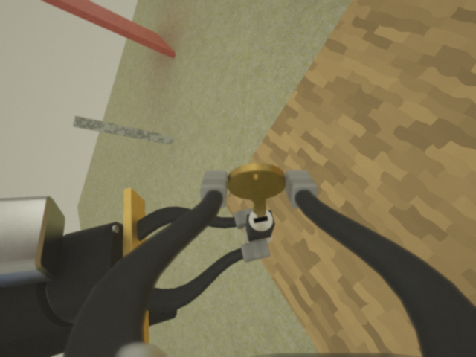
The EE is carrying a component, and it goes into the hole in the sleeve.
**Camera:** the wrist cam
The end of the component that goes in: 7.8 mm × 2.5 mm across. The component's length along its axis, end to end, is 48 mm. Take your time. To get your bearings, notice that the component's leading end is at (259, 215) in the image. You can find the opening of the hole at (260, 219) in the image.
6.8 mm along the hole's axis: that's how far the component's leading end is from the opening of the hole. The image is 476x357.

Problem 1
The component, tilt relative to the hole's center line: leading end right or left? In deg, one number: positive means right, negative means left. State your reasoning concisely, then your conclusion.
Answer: Leading end at (259, 215)
30 mm back along its center line: (256, 188)
If it were straight, that would be at (263, 190)
The difference has a component of 7.4 px left
At about 2.19 px/mm, that's 7.4 / 2.19 = 3.4 mm
Its back end leans asin(3.4 / 30) = 7° that way, so its leading end points right
Answer: 7

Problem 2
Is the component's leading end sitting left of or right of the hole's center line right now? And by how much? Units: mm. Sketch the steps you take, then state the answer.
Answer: Leading end at (259, 215), hole at (260, 219)
Gap along the axis ≈ 6.8 mm
Pushed straight in, it lands at (258, 219)
Its miss has a component of 2.2 px left
Scale that way ≈ 1.73 px/mm
Offset = 2.2 / 1.73 = 1.3 mm
Answer: 1.3 mm left

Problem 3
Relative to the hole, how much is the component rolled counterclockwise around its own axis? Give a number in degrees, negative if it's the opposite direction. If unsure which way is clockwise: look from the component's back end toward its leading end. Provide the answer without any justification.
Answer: -12

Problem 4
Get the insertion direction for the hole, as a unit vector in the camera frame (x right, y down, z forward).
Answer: [0.00, 0.50, 0.86]

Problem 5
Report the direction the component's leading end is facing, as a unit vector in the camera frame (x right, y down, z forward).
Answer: [0.11, 0.53, 0.84]

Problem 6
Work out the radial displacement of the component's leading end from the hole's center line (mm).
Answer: 1.3
